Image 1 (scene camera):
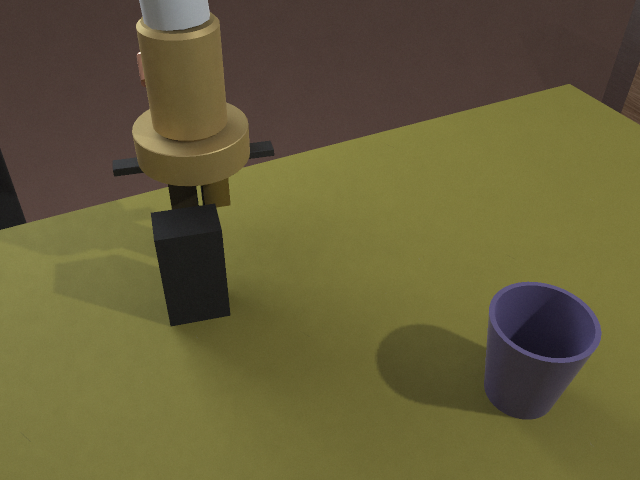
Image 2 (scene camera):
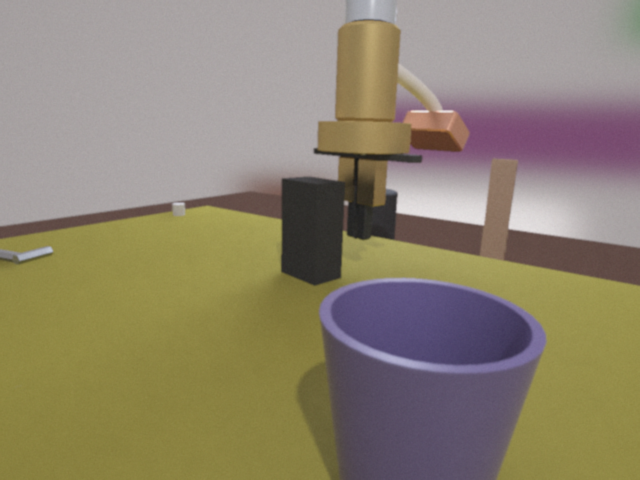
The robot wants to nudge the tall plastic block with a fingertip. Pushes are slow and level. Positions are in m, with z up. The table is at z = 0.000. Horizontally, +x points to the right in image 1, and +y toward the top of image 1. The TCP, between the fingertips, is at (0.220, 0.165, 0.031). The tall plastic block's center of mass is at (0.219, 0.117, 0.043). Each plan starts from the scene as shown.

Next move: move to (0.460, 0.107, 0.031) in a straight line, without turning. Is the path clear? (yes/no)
yes

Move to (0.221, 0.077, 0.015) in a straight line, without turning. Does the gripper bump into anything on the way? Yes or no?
Yes

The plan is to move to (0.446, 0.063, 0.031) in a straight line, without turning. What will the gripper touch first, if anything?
The tall plastic block

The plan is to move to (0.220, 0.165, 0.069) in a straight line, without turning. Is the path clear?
Yes.

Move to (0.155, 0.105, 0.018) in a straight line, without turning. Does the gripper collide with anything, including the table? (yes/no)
yes
